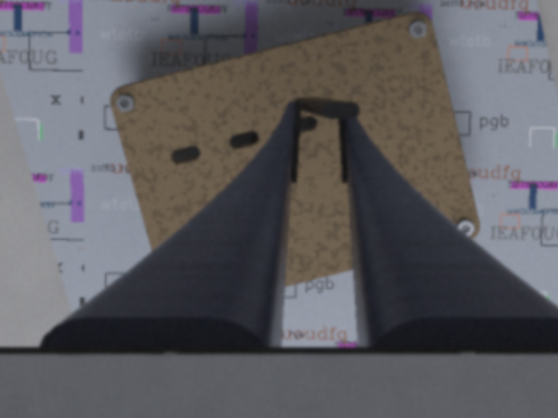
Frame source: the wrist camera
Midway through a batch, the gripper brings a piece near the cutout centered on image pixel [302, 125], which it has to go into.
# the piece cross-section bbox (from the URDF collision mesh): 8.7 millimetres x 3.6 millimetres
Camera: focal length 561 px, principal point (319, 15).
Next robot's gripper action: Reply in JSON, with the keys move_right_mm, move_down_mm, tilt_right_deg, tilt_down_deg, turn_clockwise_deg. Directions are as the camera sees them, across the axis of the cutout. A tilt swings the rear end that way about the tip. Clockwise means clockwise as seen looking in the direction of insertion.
{"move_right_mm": -1.6, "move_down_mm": 12.0, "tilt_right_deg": -11, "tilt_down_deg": 10, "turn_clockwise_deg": -14}
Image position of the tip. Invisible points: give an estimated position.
(307, 103)
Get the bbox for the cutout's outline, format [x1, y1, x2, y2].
[288, 116, 317, 134]
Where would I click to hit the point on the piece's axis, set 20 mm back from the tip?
(322, 106)
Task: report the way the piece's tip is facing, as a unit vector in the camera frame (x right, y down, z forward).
[-0.22, 0.11, 0.97]
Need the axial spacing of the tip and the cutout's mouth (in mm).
20.8
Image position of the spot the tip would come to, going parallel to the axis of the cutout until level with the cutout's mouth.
(307, 89)
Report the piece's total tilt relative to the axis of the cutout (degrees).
15
